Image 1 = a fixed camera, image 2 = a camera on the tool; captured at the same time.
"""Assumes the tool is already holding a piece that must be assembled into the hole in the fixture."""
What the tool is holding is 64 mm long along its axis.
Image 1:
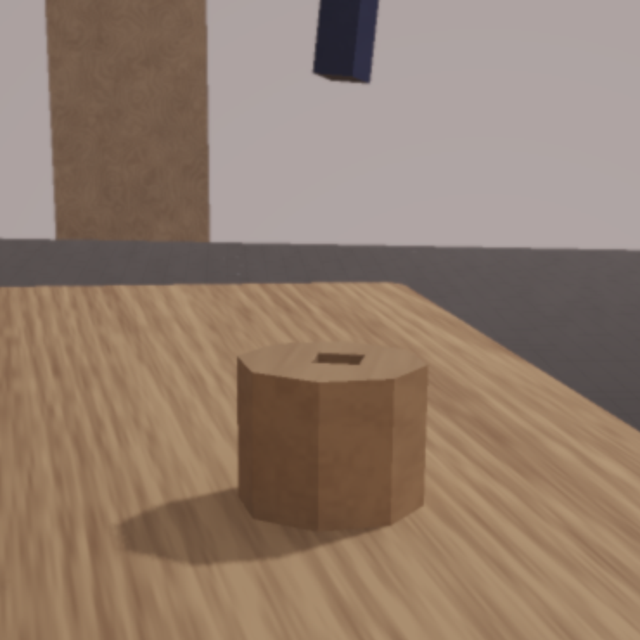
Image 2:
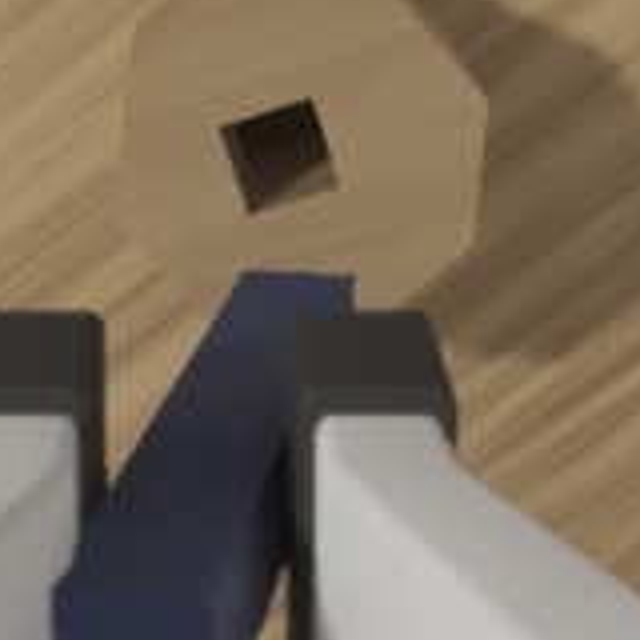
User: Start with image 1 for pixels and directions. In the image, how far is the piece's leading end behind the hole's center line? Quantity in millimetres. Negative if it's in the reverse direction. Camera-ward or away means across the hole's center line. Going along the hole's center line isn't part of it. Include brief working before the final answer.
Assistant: Image 1: tip at (341, 78), hole at (338, 358)
Image 2: tip at (299, 325), hole at (281, 158)
Let g be the gap along the axis, d the offset away from image 1's camera, and s the offset to the right in image 1
s ≈ 0.0 mm
In image 1 it looks 54.6 mm out along the axis: 0.98 g + 0.22 d = 54.6
In image 2 it looks -0.6 mm across the axis (right is positive): -0.96 d - 0.28 s = -0.6
Solving: g = 55.6 mm, d = 0.6 mm
Answer: 0.6
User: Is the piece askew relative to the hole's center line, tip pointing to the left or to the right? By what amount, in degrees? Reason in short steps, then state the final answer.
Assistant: Tip at (341, 78)
10 mm back along its center line: (347, 26)
If it were straight, that would be at (342, 25)
The difference has a component of 4.9 px to the right
At about 5.18 px/mm, that's 4.9 / 5.18 = 0.9 mm
Its back end leans asin(0.9 / 10) = 5° that way, so its tip points to the left
Answer: 5° left
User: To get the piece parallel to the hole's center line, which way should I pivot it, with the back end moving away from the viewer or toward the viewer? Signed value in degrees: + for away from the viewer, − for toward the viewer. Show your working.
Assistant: If it were straight, the piece would be seen about 89° from end-on
It's seen about 97° from end-on
Its back end leans 97 - 89 = 8° away from the viewer, so its tip points toward the viewer
Answer: -8
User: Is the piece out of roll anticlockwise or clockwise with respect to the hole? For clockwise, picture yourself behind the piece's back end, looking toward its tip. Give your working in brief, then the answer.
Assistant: Across its tip, its midline runs from (321, 77) to (361, 80)
Matched to the hole, that would run from (319, 76) to (363, 81)
So it's rolled about 18° clockwise
Answer: clockwise
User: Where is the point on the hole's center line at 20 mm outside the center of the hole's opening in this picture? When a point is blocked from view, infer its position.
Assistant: (339, 261)
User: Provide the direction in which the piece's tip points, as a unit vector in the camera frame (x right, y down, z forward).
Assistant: [-0.12, 0.98, 0.13]
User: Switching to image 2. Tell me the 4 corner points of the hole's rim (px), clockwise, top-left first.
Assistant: (220, 128), (312, 98), (341, 188), (249, 217)
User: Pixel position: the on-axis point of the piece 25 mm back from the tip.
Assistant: (249, 427)
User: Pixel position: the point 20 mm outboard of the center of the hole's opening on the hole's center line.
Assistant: (288, 207)
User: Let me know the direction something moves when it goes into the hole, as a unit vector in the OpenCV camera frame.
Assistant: [0.00, -0.22, 0.97]
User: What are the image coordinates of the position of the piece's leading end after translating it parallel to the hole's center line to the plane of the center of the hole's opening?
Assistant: (275, 160)
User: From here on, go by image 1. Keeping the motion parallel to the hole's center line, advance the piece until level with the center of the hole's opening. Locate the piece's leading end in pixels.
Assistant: (338, 357)
